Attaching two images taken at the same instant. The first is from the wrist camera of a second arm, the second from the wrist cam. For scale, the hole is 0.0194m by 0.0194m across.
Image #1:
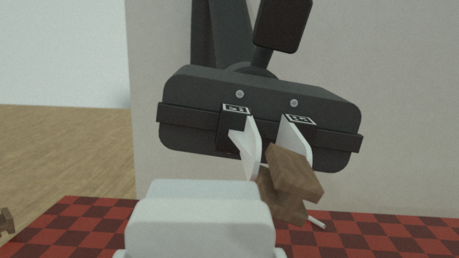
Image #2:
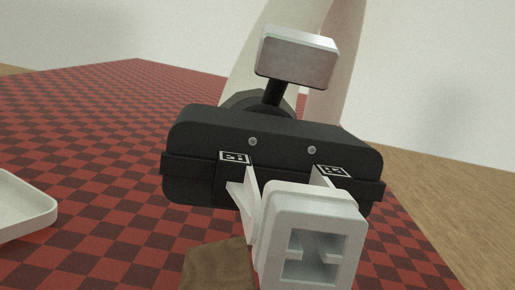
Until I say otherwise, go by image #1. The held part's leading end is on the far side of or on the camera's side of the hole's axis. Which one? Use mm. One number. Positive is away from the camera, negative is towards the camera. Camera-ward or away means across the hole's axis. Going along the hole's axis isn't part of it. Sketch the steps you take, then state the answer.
Image #1: tip at (293, 204), hole at (203, 224)
Image #2: tip at (222, 265), hole at (313, 258)
Let g be the gap along the axis, d the offset away from image #1's camera, and s the offset to the right in image #1
s ≈ 31.1 mm
In image #1 it looks 8.2 mm out along the axis: 0.58 g - 0.79 d + 0.21 s = 8.2
In image #2 it looks -7.7 mm out along the axis: 0.58 g + 0.58 d - 0.57 s = -7.7
Solving: g = 11.2 mm, d = 6.1 mm
Final answer: 6.1
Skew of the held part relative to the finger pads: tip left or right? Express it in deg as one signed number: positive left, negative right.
-1
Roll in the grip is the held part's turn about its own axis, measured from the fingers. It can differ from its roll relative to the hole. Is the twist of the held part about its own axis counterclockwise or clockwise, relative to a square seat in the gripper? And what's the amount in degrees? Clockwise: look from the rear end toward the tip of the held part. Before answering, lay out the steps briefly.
Across its tip, its midline runs from (274, 198) to (311, 211)
Square in the fingers, that would run from (272, 202) to (313, 207)
So it's rolled about 14° counterclockwise
Final answer: counterclockwise, 14°
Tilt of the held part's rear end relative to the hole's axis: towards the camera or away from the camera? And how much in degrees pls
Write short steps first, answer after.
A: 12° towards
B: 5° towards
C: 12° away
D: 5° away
Tip at (293, 204)
20 mm back along its center line: (282, 175)
If it were straight, that would be at (282, 179)
The difference has a component of 3.4 px towards the camera
At about 2.12 px/mm, that's 3.4 / 2.12 = 1.6 mm
Its rear end leans asin(1.6 / 20) = 5° that way, so its tip points away from the camera
Final answer: B
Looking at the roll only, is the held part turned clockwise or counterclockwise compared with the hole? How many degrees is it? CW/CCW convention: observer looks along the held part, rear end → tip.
counterclockwise, 21°
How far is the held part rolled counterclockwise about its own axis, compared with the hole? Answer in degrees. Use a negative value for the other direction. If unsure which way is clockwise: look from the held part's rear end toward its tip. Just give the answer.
21
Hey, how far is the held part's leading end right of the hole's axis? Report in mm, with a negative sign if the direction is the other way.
31.1
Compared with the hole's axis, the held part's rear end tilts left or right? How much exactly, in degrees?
right, 1°
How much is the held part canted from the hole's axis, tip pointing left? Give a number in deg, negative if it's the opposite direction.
1
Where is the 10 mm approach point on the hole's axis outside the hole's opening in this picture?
(205, 207)
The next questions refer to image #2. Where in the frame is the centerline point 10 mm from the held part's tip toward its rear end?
(222, 284)
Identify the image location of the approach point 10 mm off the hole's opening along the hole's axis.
(321, 276)
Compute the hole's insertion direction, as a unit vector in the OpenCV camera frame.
[-0.09, -0.26, 0.96]
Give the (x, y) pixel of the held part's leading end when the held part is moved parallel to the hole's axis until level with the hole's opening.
(223, 245)
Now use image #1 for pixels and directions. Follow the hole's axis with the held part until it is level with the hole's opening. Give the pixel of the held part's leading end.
(301, 224)
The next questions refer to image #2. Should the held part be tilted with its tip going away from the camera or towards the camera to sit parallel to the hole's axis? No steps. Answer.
towards
